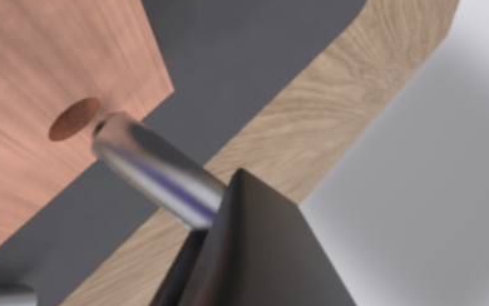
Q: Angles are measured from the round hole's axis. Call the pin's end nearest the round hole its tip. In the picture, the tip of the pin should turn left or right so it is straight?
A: right
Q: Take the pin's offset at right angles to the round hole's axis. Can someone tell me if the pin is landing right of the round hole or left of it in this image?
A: It's landing right of it.
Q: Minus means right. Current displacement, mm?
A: -3.0 mm
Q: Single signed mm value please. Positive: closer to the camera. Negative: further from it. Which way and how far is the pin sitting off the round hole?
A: -7.1
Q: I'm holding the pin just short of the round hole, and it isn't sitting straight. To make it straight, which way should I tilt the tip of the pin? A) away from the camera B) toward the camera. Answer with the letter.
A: A
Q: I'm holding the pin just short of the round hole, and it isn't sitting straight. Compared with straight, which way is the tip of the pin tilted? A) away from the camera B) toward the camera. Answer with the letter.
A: B
